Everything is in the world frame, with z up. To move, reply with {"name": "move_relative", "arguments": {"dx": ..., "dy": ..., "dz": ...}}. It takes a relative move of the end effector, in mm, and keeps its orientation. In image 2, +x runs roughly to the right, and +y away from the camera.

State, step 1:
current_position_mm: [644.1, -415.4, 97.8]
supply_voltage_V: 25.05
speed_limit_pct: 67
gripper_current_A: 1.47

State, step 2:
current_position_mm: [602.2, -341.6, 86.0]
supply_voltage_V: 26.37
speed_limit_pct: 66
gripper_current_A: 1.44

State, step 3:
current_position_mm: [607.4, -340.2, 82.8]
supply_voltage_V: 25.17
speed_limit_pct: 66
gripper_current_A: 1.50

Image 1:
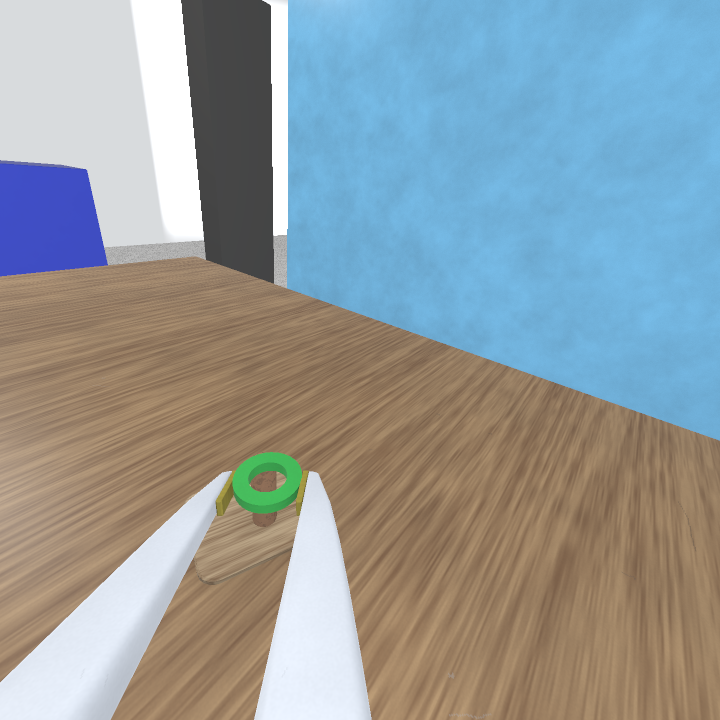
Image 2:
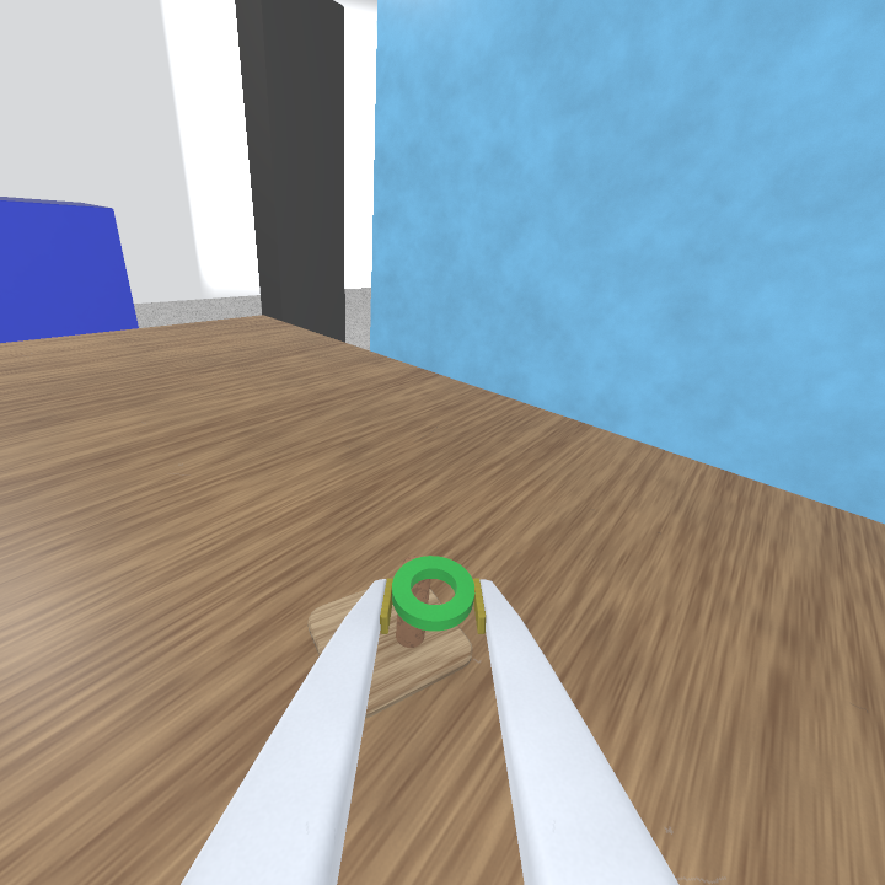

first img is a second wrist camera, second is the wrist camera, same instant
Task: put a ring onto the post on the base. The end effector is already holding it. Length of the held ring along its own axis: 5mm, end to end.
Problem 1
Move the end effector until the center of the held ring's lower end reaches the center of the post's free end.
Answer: {"name": "move_relative", "arguments": {"dx": -5.4, "dy": 15.4, "dz": -0.8}}
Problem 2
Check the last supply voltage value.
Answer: 25.17 V
